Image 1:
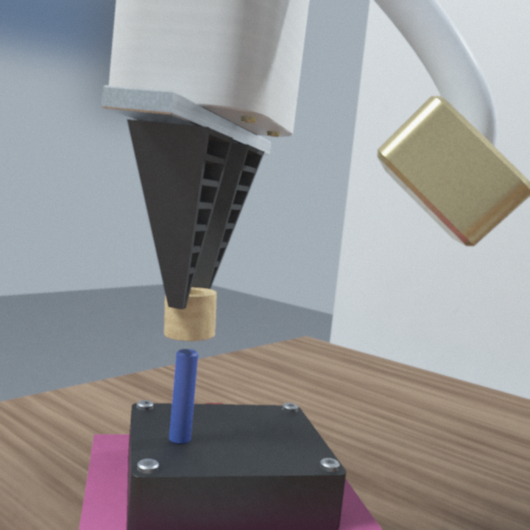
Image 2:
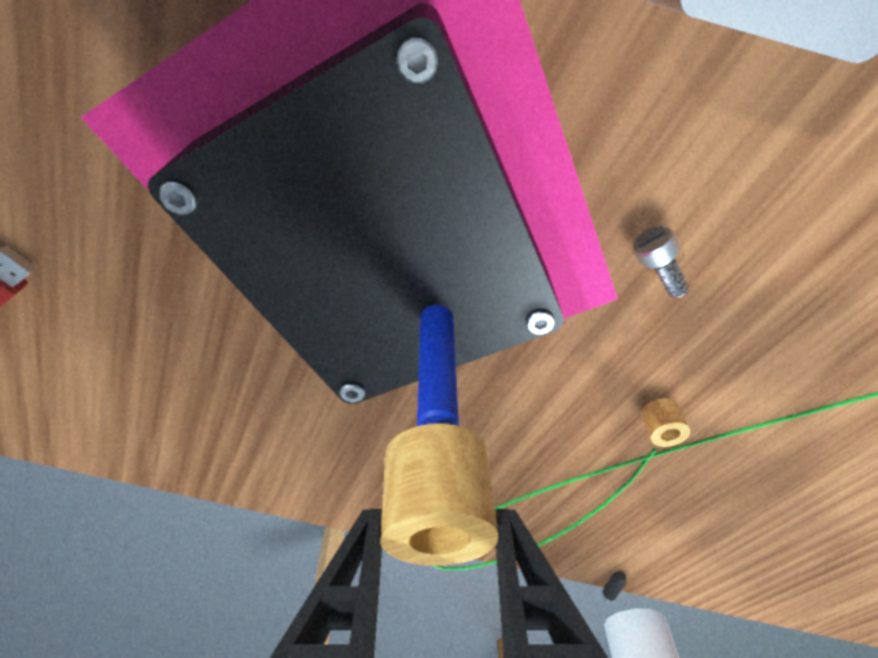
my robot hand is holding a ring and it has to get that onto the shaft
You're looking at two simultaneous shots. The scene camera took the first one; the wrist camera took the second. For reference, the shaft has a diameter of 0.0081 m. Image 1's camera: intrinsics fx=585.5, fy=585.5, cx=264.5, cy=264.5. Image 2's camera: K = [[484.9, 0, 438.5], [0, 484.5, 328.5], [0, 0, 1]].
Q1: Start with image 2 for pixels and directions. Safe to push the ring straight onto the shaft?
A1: Not yet. Swing the ring's tail end 2.8 degrees nearer to the camera, pivoting on its leading end. Then guide it straight on.
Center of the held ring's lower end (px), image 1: (189, 334)
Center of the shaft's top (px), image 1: (187, 351)
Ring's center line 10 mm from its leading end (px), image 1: (190, 307)
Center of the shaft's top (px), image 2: (438, 426)
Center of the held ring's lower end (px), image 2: (436, 453)
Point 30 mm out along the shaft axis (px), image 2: (439, 592)
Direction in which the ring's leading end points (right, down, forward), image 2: [-0.03, -0.67, 0.74]
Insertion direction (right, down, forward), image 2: [-0.01, -0.63, 0.77]
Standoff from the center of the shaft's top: 6.3 mm
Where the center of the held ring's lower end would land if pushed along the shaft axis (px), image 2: (436, 426)
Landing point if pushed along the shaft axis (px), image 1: (188, 351)
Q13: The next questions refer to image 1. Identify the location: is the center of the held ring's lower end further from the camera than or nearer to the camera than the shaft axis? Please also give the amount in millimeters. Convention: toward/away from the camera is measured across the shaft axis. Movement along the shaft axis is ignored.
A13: 0.3 mm further
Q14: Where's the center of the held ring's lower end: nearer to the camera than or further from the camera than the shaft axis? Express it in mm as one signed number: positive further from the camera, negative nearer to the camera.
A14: 0.3
